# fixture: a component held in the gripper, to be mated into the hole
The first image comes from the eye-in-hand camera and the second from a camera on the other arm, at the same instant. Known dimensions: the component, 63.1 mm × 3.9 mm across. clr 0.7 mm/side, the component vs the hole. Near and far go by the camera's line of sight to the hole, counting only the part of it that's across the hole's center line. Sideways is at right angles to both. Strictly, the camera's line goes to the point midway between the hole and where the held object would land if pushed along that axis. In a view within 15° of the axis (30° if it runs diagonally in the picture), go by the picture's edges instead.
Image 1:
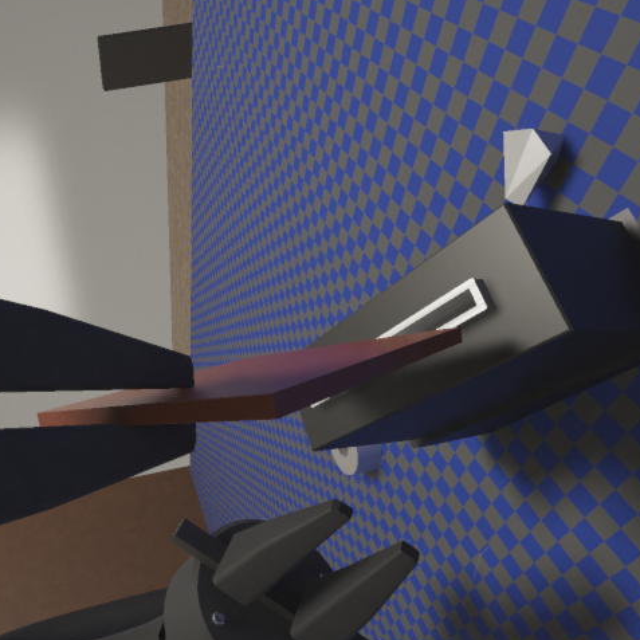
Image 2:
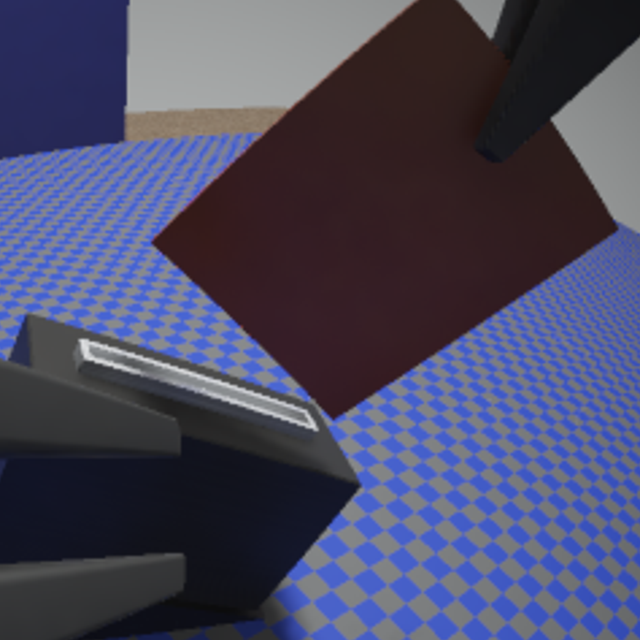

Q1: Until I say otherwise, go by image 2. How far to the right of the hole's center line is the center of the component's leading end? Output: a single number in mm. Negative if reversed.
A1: 1.6
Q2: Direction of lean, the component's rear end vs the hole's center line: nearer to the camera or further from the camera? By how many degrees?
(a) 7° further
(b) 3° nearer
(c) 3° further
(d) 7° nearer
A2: d
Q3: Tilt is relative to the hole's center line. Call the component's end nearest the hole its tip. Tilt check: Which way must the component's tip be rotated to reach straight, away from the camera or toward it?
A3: The tip must be rotated 7° toward the camera.
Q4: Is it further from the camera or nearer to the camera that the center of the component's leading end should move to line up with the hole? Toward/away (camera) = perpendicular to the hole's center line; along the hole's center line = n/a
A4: Nearer
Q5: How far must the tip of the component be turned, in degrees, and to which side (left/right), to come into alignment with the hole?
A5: 19 degrees, right
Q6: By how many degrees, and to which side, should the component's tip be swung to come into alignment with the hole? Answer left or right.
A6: 19 degrees, right
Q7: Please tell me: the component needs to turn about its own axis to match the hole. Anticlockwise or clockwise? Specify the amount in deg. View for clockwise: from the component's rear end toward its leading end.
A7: Anticlockwise, 21°
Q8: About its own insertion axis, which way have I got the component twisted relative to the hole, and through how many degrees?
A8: Clockwise, through 21 degrees.
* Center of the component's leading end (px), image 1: (341, 350)
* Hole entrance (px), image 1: (379, 353)
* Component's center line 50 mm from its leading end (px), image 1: (240, 381)
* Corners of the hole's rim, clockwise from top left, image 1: (308, 387), (469, 287), (477, 305), (313, 401)
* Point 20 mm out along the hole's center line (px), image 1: (330, 354)
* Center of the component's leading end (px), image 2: (249, 331)
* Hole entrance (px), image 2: (208, 386)
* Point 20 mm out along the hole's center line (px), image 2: (247, 320)
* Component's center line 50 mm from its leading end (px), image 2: (413, 202)
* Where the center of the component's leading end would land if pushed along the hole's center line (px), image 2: (215, 388)
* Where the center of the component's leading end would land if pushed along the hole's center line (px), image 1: (383, 349)
